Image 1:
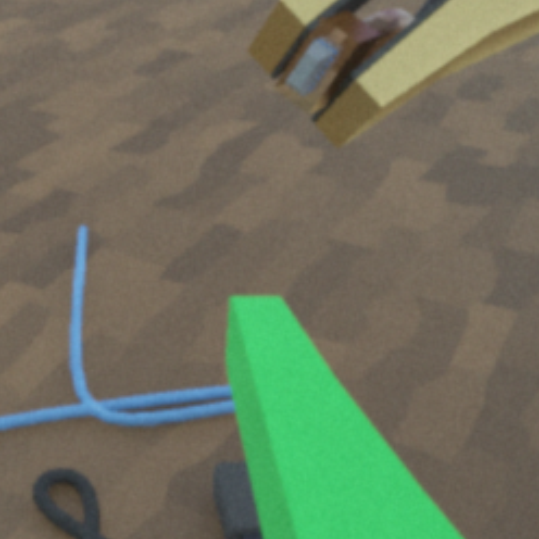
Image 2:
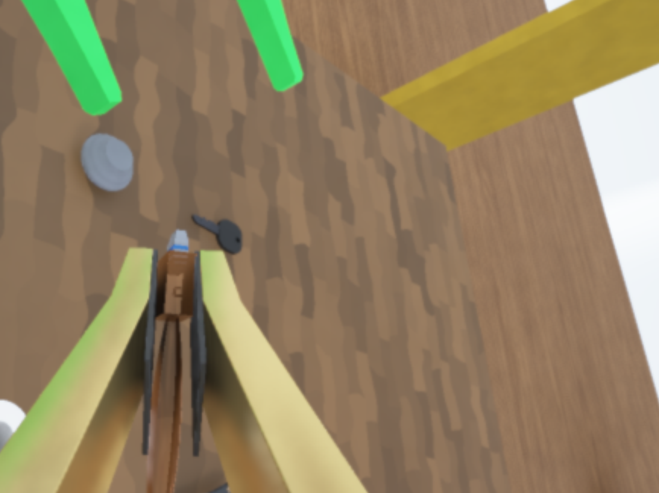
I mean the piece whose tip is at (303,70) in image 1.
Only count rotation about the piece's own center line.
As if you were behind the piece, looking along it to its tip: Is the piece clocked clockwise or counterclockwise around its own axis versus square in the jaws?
clockwise

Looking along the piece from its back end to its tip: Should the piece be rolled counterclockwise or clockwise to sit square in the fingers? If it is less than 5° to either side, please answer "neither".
counterclockwise

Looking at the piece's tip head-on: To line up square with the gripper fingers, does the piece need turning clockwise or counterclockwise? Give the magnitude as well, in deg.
clockwise, 12.2°
